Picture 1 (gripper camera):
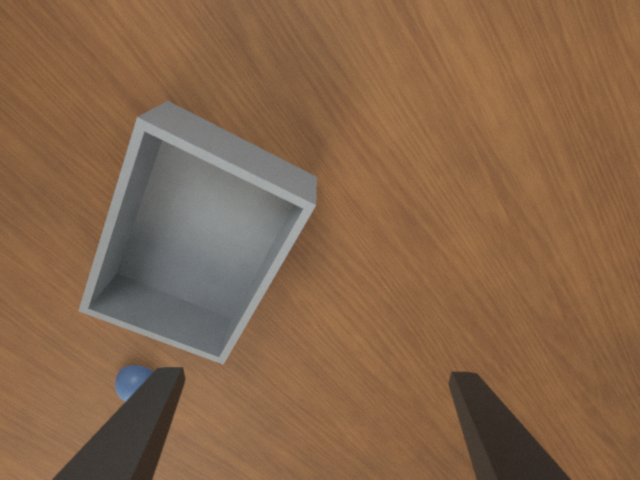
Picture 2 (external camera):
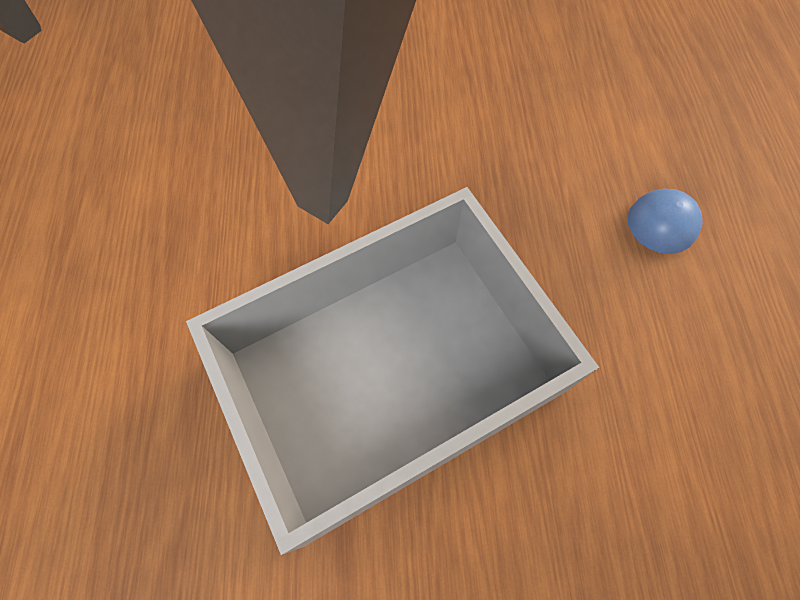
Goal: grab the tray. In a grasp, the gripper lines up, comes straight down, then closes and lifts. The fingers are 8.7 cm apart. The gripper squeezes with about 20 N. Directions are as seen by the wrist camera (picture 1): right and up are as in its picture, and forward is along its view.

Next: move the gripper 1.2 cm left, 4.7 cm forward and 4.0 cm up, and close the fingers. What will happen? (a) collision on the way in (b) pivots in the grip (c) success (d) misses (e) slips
d
